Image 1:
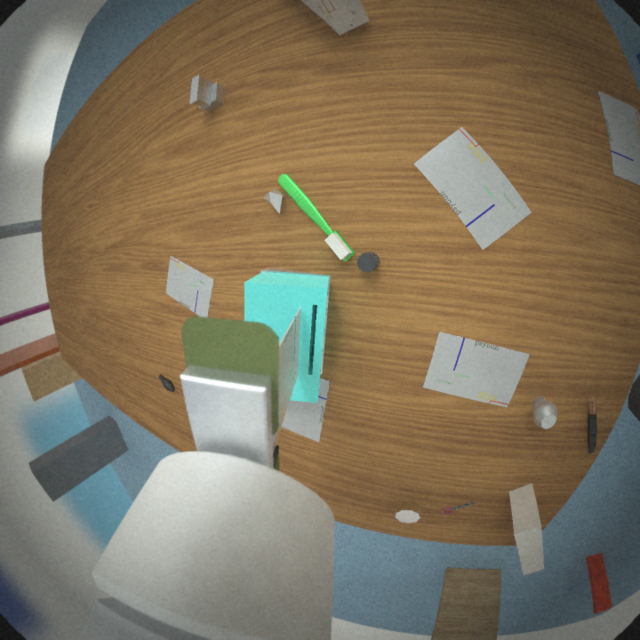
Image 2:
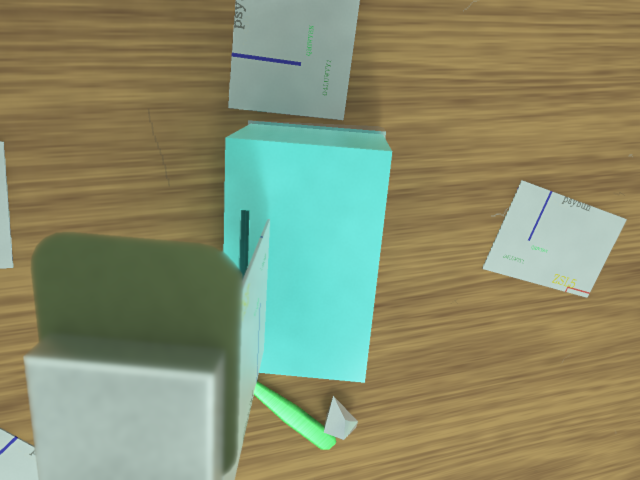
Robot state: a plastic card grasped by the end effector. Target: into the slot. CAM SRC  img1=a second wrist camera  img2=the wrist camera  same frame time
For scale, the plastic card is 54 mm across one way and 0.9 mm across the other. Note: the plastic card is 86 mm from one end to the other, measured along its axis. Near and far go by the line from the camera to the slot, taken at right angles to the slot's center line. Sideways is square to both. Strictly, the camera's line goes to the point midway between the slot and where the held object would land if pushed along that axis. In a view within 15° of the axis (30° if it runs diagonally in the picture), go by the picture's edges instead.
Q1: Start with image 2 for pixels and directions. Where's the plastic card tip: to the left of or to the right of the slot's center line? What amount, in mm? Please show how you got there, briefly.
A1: Leading end at (265, 286), slot at (243, 280)
Gap along the axis ≈ 3.8 mm
Pushed straight in, it lands at (267, 282)
Its miss has a component of 23.3 px to the right
Scale that way ≈ 2.59 px/mm
Offset = 23.3 / 2.59 = 9.0 mm
=> Right, 9.0 mm

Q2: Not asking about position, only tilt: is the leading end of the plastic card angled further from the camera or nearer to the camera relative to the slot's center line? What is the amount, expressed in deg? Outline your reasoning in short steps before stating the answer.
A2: If it were straight, the plastic card would be seen about 25° from end-on
It's seen about 24° from end-on
Its tail end leans 25 - 24 = 1° nearer to the camera, so its leading end points further from the camera
=> Further, 1°

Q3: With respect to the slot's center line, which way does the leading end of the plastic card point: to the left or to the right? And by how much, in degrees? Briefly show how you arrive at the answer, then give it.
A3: Leading end at (265, 286)
50 mm back along its center line: (246, 354)
If it were straight, that would be at (239, 356)
The difference has a component of 5.5 px to the right
At about 3.47 px/mm, that's 5.5 / 3.47 = 1.6 mm
Its tail end leans asin(1.6 / 50) = 2° that way, so its leading end points to the left
=> Left, 2°

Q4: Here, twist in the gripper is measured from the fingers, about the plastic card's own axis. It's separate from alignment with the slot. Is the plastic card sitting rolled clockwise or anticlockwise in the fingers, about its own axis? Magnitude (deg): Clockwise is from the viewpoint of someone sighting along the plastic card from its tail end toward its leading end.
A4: 0°
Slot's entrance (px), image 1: (312, 342)
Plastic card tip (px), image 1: (298, 342)
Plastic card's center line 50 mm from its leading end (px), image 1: (284, 378)
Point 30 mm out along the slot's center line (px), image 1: (308, 360)
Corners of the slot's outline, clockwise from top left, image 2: (240, 210), (249, 210), (245, 344), (237, 343)
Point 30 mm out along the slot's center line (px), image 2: (225, 315)
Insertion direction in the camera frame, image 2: [0.05, -0.31, 0.95]
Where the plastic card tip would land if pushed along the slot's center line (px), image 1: (299, 340)

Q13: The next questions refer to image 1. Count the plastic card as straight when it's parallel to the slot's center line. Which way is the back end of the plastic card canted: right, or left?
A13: It's canted left.

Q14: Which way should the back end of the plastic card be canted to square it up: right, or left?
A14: It should be canted right.

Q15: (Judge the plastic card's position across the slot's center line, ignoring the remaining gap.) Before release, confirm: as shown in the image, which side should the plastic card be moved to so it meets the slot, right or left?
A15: Right

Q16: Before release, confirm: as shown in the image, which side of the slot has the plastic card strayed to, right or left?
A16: Left
